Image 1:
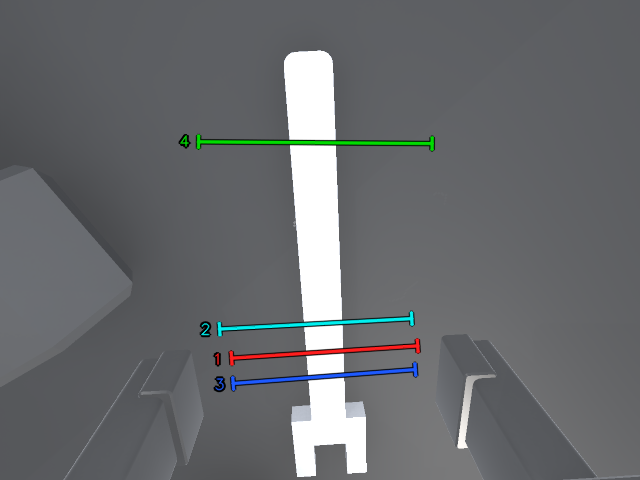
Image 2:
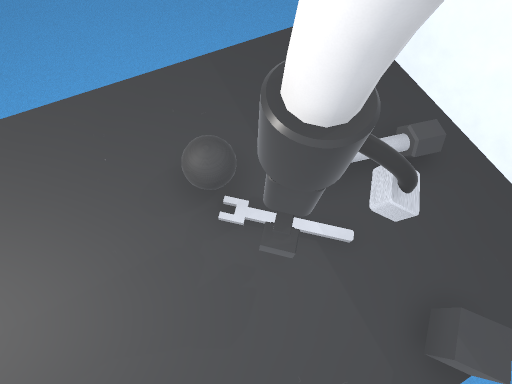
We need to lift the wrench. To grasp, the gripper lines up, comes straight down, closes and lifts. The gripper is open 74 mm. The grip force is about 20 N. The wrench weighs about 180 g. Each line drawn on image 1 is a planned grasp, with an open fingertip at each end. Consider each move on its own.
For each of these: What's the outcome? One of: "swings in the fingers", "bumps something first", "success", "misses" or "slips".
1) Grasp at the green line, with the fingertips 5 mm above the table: success
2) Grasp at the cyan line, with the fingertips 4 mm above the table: success
